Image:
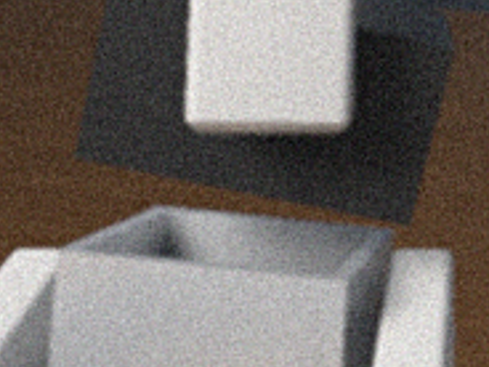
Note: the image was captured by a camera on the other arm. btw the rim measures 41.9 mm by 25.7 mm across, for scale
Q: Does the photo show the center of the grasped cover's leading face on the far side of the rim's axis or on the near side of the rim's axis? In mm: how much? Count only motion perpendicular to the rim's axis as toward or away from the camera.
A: Near side, 1.5 mm
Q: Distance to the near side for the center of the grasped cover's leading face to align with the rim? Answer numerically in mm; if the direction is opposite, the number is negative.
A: -1.5
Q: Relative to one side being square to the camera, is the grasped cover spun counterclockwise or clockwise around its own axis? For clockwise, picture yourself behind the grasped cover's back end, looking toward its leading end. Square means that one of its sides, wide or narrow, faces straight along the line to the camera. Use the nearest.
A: Clockwise
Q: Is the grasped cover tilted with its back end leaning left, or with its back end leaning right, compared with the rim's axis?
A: Right
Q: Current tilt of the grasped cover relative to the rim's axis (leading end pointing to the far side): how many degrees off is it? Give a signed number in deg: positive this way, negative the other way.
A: +10.9
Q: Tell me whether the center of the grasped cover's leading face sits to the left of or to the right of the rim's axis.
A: Right
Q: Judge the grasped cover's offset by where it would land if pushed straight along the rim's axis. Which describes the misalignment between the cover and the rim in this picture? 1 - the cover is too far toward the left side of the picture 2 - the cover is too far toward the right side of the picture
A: 2
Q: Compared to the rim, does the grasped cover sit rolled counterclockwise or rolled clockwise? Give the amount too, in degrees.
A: Counterclockwise, 14.7°
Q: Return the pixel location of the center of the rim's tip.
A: (240, 239)
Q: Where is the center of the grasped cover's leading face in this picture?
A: (265, 156)
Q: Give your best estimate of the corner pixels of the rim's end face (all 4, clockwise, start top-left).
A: (57, 250), (158, 206), (394, 229), (346, 281)
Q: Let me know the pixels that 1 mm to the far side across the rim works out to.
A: 2.0
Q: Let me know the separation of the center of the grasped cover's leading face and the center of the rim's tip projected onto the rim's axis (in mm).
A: 12.8 mm
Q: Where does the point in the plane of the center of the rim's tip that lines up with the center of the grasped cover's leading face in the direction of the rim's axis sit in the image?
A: (259, 241)
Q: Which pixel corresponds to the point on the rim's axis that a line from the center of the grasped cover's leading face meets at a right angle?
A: (245, 154)
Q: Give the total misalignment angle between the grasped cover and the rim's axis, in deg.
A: 13.8°
